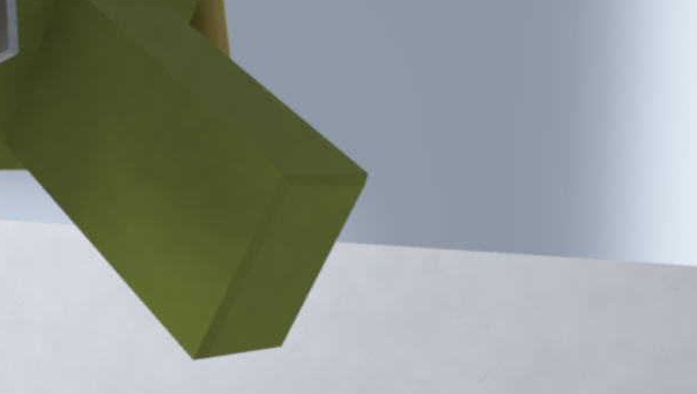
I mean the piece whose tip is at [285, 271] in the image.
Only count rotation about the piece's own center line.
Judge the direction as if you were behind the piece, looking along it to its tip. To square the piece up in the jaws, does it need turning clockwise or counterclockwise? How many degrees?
11° counterclockwise
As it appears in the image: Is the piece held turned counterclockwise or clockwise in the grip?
counterclockwise
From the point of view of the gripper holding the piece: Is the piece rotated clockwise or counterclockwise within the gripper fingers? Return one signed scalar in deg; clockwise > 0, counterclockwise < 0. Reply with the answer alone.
11
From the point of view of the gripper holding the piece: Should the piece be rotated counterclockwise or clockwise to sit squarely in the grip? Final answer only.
counterclockwise
